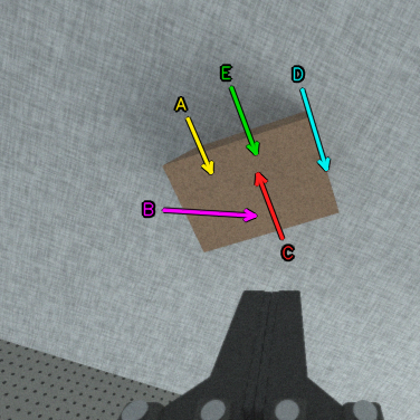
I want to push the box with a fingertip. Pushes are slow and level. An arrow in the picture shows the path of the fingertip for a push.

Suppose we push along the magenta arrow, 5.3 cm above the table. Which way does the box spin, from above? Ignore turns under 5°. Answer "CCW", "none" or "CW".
CCW

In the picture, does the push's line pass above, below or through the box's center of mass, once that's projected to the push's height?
Below it

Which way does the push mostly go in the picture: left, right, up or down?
right
